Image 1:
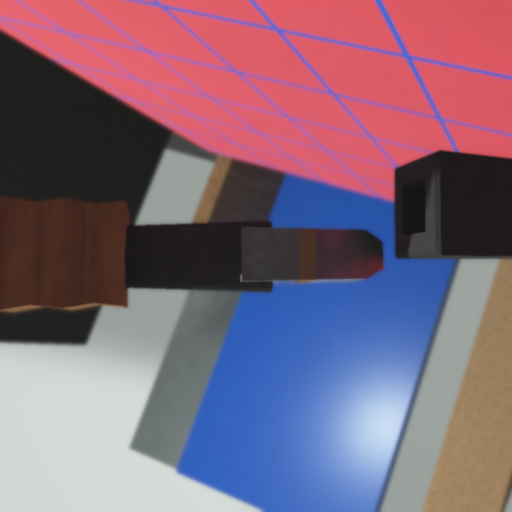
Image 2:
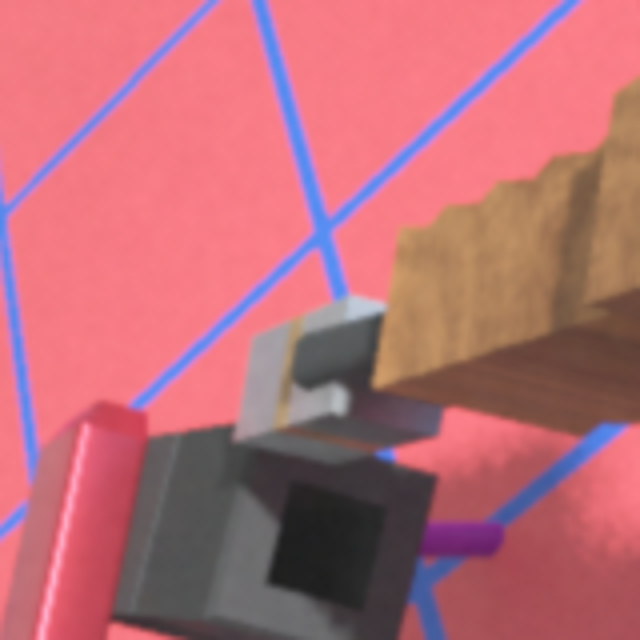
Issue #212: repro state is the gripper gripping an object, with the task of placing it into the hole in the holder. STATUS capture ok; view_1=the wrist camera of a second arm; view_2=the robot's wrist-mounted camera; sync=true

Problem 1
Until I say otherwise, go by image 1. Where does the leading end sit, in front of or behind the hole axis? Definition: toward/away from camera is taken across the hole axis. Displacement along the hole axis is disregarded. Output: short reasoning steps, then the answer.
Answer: Image 1: leading end at [378, 256], hole at [413, 207]
Image 2: leading end at [276, 405], hole at [327, 545]
Let g be the gap along the axis, d the offset away from image 1's camera, and s the offset downward in image 1
s ≈ 5.3 mm
In image 1 it looks 3.5 mm out along the axis: 0.9 g + 0.44 d - 0.02 s = 3.5
In image 2 it looks -6.8 mm across the axis (down is positive): -0.94 d - 0.34 s = -6.8
Solving: g = 1.4 mm, d = 5.3 mm
So: behind
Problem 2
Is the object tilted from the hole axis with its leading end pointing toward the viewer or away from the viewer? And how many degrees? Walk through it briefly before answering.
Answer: Leading end at [378, 256]
30 mm back along its center line: [48, 256]
If it were straight, that would be at [45, 254]
The difference has a component of 2.5 px away from the viewer
At about 1.44 px/mm, that's 2.5 / 1.44 = 1.7 mm
Its tail end leans asin(1.7 / 30) = 3° that way, so its leading end points toward the viewer
So: 3° toward
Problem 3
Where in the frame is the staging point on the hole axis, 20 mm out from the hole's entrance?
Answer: [203, 196]
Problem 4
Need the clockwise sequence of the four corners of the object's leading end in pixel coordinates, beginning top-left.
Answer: [374, 245], [382, 241], [383, 268], [374, 270]
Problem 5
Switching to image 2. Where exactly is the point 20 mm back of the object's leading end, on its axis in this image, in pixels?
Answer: [448, 348]
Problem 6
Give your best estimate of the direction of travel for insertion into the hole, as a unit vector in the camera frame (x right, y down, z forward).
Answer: [-0.41, 0.08, 0.91]
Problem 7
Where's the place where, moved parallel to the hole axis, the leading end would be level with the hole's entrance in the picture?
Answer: [266, 407]
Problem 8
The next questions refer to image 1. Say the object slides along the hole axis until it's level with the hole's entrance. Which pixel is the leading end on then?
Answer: [391, 256]
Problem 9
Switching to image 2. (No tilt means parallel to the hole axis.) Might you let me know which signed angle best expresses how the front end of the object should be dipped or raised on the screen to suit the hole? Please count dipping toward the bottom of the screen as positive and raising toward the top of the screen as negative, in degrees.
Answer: -3°
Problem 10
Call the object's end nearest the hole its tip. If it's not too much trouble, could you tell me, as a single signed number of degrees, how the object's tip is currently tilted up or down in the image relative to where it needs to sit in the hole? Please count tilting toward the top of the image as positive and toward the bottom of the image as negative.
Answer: -3°
